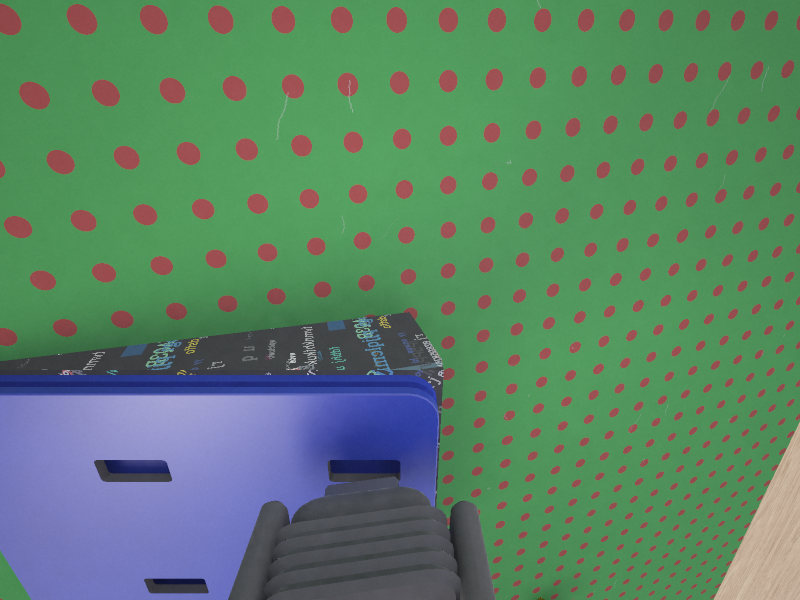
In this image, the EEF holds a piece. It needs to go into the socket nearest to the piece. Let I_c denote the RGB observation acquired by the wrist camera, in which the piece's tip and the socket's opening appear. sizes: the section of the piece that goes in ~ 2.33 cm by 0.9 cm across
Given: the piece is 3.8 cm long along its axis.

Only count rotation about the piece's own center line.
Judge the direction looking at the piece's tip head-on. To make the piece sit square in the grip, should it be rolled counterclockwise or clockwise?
Counterclockwise
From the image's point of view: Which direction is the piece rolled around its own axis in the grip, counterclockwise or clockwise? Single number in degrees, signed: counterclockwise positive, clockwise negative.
4
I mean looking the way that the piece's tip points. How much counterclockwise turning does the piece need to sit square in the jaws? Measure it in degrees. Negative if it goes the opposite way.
-4
